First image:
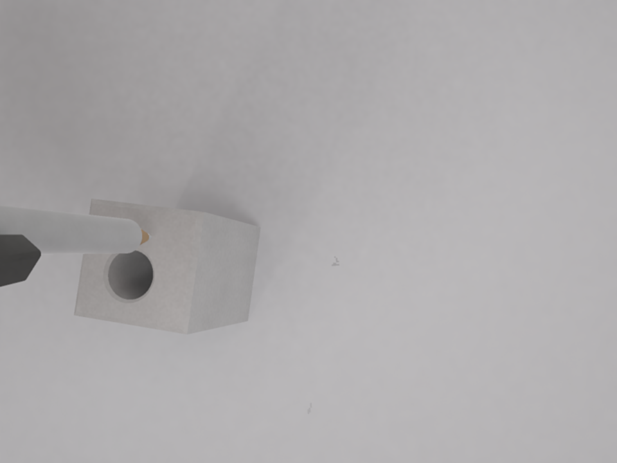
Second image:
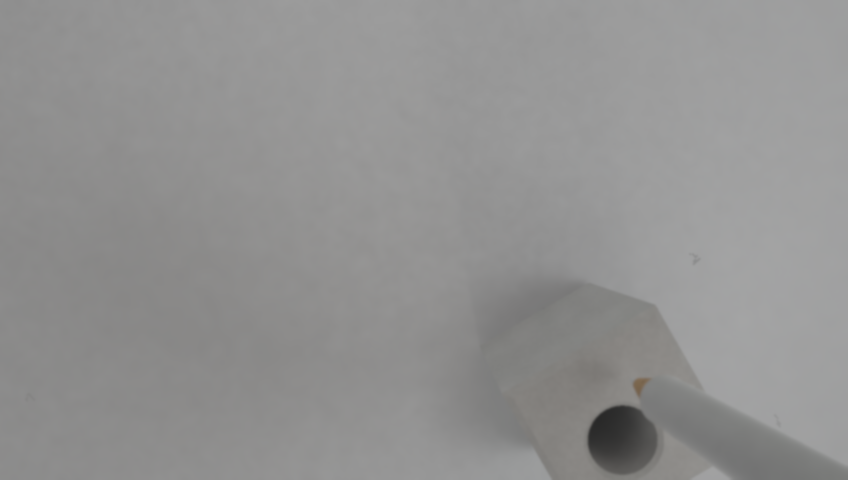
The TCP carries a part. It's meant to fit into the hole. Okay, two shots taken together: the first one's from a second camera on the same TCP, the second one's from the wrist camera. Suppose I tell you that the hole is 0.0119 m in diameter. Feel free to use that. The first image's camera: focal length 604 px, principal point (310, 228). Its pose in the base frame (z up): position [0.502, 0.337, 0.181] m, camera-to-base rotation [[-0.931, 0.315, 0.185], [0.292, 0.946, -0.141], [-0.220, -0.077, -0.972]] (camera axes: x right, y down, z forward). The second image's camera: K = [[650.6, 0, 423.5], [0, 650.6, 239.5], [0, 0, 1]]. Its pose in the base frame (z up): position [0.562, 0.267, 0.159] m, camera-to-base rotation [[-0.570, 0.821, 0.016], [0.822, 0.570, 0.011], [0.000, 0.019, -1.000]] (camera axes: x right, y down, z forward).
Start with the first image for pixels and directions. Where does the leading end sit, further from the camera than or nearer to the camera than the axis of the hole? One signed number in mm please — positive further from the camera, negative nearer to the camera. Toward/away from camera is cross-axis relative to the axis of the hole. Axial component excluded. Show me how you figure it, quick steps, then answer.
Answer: The first image: leading end at (150, 237), hole at (128, 274)
The second image: leading end at (632, 380), hole at (623, 441)
Let g be the gap along the axis, d the offset away from the first image's camera, and s the offset downward in the first image
s ≈ -9.0 mm
In the first image it looks -4.5 mm out along the axis: 0.49 g + 0.87 d + 0.05 s = -4.5
In the second image it looks 7.8 mm across the axis (right is positive): -0.99 d - 0.16 s = 7.8
Solving: g = 3.1 mm, d = -6.4 mm
So: -6.4
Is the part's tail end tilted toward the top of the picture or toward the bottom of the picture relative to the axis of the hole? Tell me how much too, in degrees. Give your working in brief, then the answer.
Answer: Leading end at (150, 237)
30 mm back along its center line: (79, 233)
If it were straight, that would be at (72, 226)
The difference has a component of 6.5 px toward the bottom of the picture
At about 5.49 px/mm, that's 6.5 / 5.49 = 1.2 mm
Its tail end leans asin(1.2 / 30) = 2° that way, so its leading end points toward the top of the picture
So: 2 degrees down
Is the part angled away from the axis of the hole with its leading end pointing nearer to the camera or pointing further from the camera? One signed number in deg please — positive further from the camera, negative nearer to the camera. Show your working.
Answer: Leading end at (150, 237)
30 mm back along its center line: (79, 233)
If it were straight, that would be at (72, 226)
The difference has a component of 7.7 px nearer to the camera
At about 4.87 px/mm, that's 7.7 / 4.87 = 1.6 mm
Its tail end leans asin(1.6 / 30) = 3° that way, so its leading end points further from the camera
So: 3
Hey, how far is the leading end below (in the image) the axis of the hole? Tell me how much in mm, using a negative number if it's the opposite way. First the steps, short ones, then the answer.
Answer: Leading end at (150, 237), hole at (128, 274)
Gap along the axis ≈ 3.2 mm
Pushed straight in, it lands at (156, 238)
Its miss has a component of 38.3 px toward the top of the picture
Scale that way ≈ 4.23 px/mm
Offset = 38.3 / 4.23 = 9.1 mm
So: -9.1
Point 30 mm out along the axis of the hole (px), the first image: (47, 274)
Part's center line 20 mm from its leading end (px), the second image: (690, 416)
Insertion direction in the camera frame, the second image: [0.00, -0.02, 1.00]
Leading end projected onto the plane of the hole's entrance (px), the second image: (626, 375)
